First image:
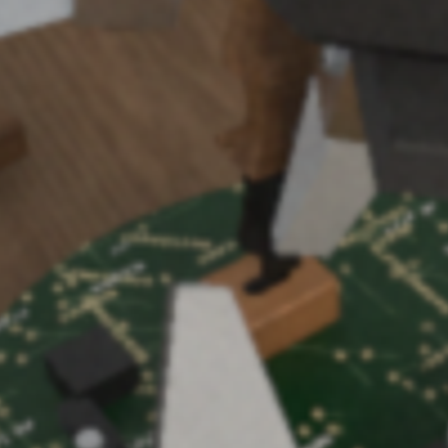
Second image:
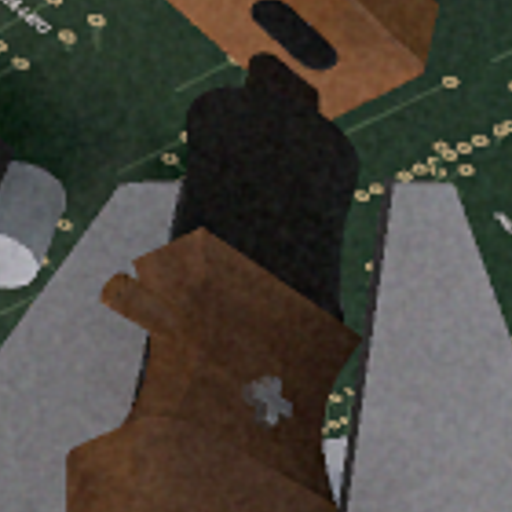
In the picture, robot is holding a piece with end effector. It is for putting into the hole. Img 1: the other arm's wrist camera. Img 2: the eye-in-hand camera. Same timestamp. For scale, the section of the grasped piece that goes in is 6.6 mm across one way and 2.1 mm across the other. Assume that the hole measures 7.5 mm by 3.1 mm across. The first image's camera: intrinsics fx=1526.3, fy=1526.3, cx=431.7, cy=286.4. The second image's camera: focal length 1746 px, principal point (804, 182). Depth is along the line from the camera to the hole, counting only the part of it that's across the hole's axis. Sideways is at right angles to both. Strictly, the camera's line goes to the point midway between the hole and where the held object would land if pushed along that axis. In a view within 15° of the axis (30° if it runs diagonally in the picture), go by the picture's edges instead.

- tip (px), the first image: (281, 269)
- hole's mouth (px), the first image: (267, 280)
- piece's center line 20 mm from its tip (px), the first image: (289, 152)
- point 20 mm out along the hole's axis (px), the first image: (262, 173)
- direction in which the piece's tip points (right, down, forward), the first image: [-0.12, 0.75, 0.65]
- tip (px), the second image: (285, 77)
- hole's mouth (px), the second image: (294, 35)
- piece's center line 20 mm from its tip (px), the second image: (252, 297)
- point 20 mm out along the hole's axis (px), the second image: (233, 234)
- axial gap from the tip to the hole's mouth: 2.6 mm
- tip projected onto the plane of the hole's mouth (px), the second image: (292, 54)
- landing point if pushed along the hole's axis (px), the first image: (281, 282)
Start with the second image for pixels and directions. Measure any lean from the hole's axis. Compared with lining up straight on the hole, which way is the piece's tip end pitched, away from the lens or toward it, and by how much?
Toward the lens, 3°
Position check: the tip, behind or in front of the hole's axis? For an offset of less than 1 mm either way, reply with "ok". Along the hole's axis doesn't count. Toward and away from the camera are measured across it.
behind
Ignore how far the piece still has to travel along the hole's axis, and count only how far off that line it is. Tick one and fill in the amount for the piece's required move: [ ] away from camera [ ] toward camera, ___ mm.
Toward camera, 2.0 mm
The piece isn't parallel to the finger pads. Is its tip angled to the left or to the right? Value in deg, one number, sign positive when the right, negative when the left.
-4
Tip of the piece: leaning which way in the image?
Left
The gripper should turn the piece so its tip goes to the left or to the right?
So the tip goes to the right.
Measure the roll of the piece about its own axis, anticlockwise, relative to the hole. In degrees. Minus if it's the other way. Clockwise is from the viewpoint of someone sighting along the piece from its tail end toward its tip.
-1
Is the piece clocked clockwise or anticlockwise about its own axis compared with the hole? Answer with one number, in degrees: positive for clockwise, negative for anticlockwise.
1
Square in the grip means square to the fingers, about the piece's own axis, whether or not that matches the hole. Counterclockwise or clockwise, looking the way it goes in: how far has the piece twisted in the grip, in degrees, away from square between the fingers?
counterclockwise, 30 degrees
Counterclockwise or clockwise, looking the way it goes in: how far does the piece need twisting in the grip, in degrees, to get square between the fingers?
clockwise, 30 degrees
